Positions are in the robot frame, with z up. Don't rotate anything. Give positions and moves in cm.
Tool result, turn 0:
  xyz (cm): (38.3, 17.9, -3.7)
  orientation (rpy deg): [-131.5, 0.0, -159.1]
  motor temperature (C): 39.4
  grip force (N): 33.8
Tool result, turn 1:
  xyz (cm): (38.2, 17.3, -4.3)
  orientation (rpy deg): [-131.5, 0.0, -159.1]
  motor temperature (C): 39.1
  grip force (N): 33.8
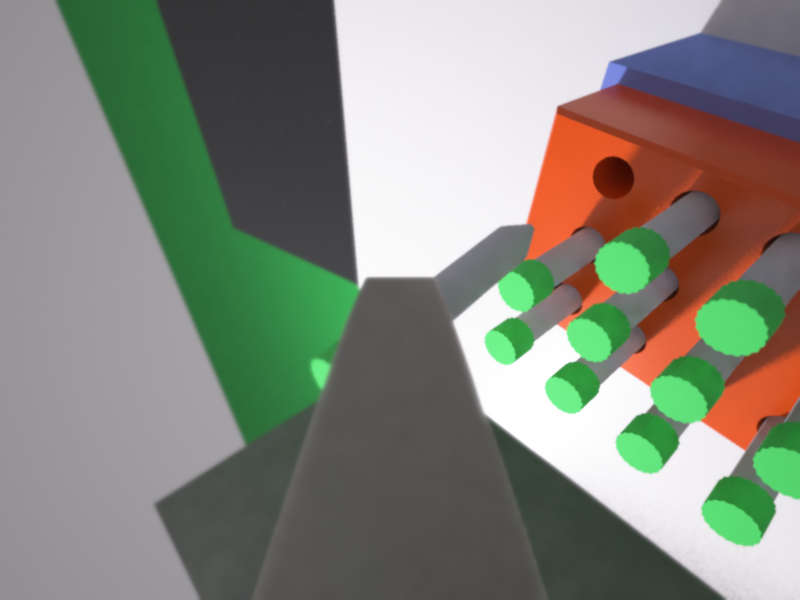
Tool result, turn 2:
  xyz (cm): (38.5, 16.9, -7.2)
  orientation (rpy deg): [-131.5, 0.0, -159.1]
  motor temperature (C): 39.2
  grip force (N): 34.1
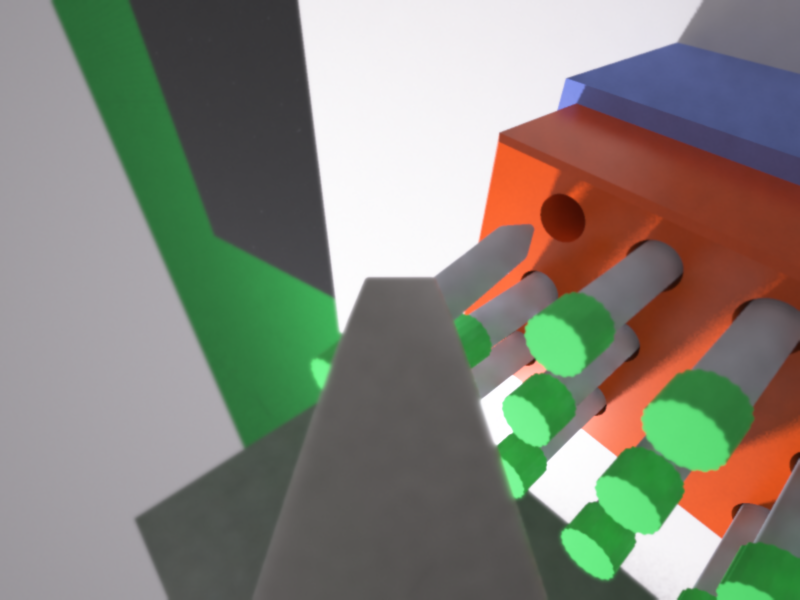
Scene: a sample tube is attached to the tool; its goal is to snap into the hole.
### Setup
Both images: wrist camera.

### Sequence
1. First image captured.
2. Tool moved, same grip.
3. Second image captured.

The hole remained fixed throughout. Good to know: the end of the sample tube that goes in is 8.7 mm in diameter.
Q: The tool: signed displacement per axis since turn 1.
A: (0.3, -0.4, -2.9)
